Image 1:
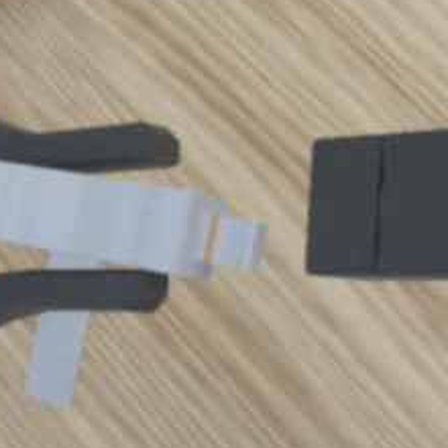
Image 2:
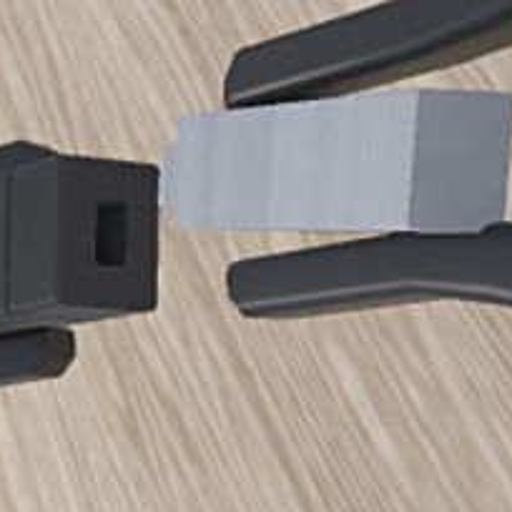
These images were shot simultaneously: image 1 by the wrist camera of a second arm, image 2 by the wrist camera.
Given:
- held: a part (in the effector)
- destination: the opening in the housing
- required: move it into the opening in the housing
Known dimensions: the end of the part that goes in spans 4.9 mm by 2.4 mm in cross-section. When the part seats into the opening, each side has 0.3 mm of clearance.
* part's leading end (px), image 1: (258, 247)
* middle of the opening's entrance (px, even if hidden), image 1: (336, 211)
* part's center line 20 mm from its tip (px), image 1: (97, 219)
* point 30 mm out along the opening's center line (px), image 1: (105, 219)
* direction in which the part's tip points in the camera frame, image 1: [0.76, 0.24, -0.61]
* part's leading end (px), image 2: (172, 176)
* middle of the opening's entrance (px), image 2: (111, 233)
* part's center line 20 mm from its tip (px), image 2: (311, 168)
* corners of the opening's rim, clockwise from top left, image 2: (96, 198), (127, 201), (125, 267), (95, 264)
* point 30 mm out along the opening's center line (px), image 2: (362, 173)
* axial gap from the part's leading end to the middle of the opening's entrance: 8.8 mm
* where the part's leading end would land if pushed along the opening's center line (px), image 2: (108, 193)
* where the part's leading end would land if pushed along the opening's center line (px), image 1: (332, 245)
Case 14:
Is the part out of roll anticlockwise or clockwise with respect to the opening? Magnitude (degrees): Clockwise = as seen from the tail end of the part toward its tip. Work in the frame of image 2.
2.6 degrees anticlockwise
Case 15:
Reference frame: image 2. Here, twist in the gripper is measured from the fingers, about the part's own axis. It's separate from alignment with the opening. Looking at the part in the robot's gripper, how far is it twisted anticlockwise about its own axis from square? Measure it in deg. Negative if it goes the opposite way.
-0.6
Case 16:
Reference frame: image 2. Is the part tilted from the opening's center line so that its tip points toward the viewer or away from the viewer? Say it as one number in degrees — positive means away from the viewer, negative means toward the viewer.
10.2
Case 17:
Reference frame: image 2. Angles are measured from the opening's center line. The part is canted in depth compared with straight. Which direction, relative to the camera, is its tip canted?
Away from the camera
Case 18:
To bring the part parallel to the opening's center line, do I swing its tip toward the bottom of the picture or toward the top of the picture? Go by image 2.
down
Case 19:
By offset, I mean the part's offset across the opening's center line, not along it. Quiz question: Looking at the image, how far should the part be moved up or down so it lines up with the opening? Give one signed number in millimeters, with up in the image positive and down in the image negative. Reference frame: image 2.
-3.3 mm
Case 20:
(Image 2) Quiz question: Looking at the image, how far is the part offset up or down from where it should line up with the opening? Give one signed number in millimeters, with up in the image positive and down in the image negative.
+3.3 mm
